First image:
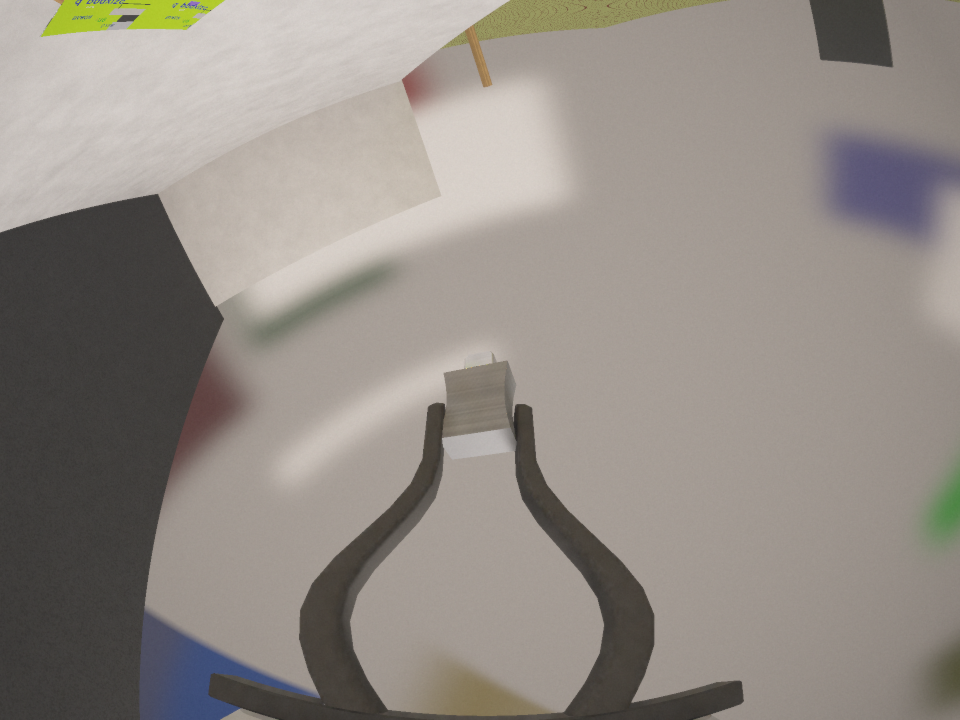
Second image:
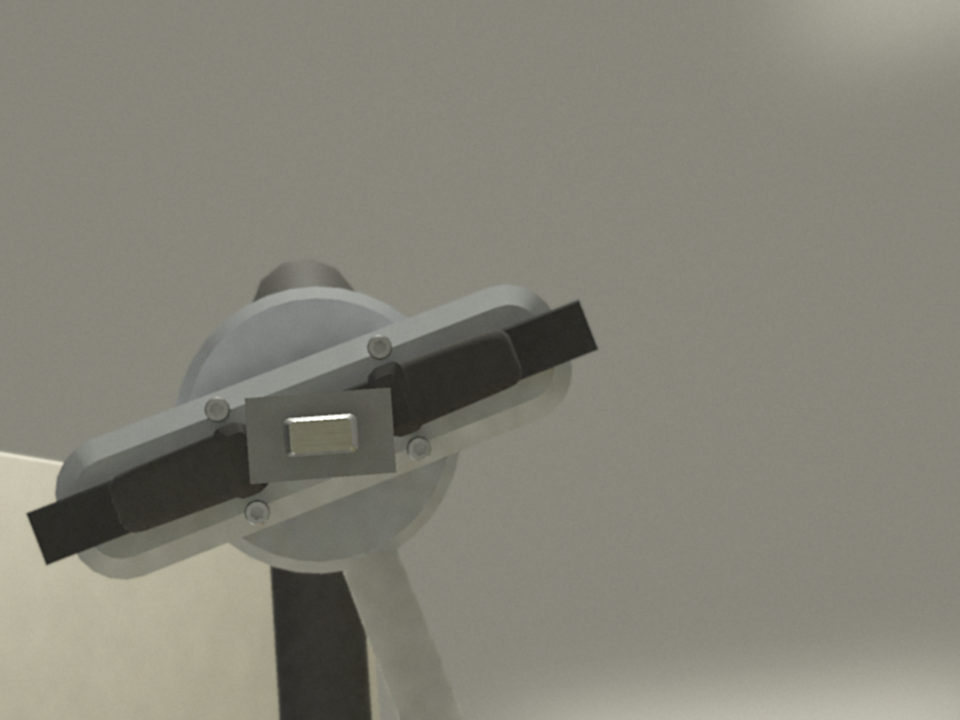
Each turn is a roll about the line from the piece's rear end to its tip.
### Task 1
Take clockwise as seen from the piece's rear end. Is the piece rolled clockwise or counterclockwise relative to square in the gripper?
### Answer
Counterclockwise
